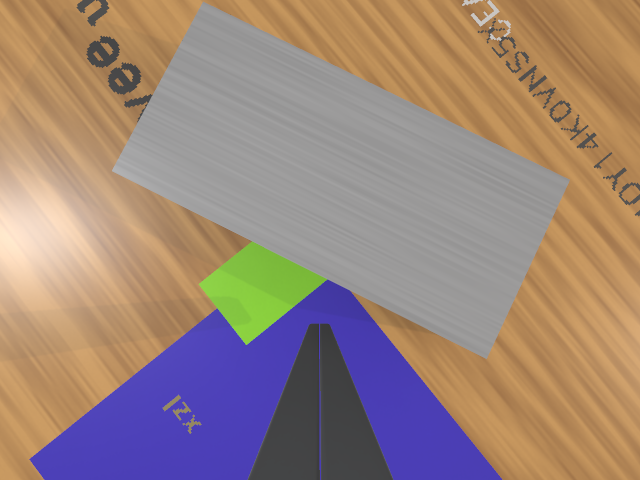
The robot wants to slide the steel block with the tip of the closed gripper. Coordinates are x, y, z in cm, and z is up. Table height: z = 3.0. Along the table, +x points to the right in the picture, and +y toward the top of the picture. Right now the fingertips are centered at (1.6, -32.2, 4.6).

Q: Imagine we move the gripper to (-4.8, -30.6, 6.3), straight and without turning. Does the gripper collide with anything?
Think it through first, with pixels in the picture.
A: Path of the gripper's tip: (319, 333) to (44, 276)
Height above the table: 1.6 cm to 3.3 cm
Nothing is in the way.
Answer: No.
